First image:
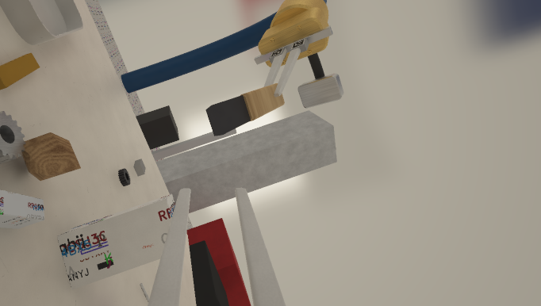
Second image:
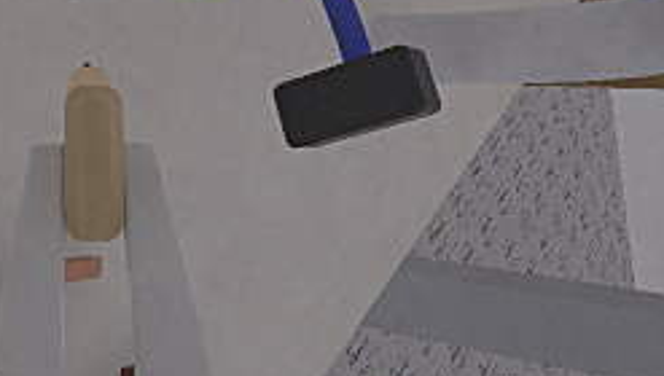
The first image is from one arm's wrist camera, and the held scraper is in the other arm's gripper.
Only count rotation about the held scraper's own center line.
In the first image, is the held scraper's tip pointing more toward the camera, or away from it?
toward
